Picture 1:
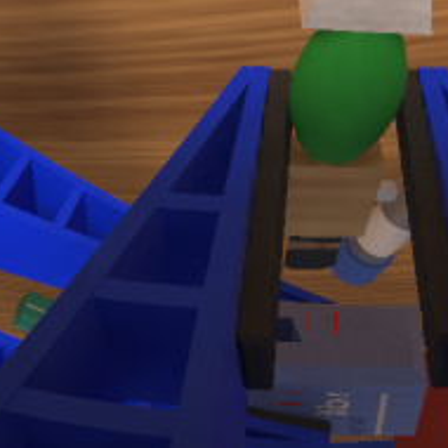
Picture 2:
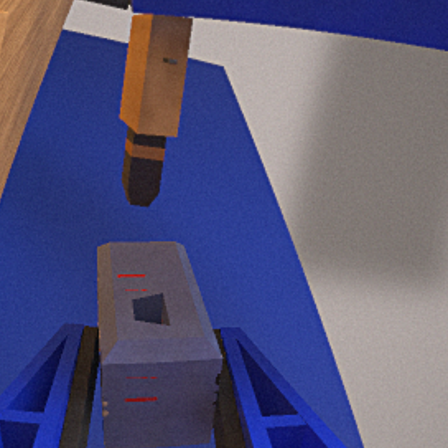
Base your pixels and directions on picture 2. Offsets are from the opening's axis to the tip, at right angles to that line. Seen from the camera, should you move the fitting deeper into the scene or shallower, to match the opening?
Shallower
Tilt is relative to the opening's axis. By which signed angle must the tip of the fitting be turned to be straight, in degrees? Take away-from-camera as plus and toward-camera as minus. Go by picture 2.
+7°
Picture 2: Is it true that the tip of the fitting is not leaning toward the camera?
No
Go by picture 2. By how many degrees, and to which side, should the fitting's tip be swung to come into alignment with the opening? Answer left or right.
5 degrees, right
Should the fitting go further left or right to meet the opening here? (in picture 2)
right
